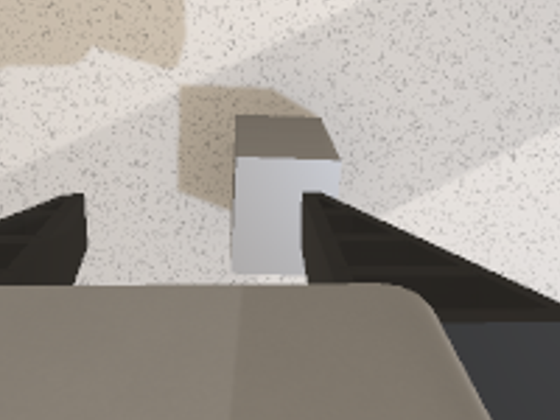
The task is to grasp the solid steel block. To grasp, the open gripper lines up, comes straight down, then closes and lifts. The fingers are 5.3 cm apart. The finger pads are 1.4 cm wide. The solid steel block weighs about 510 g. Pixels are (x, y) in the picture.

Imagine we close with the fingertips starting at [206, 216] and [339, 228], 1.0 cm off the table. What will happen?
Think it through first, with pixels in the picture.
Way in: clear.
The fingers overlap it by 3.6 cm from their tips.
Width at the pads: 3.4 cm
Once gripped, the pads press on it head-on.
Weight: about 510 g
Center of mass: [279, 189], 1.9 cm horizontally from the middle of where it's gripped
The pads can hold that.
Answer: It's held firmly, and lifts cleanly.
